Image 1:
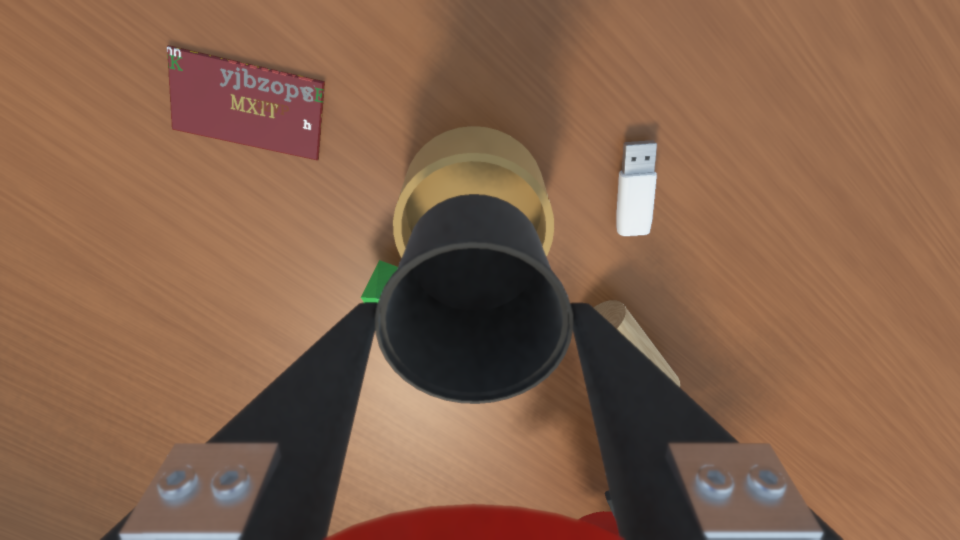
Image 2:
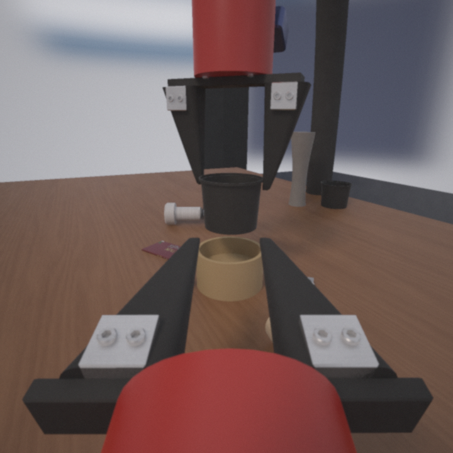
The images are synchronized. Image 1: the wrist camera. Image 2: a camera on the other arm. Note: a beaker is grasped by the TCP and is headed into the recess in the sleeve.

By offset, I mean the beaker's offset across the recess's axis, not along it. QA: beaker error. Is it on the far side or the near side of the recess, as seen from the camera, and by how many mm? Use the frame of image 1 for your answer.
Near side, 0.9 mm
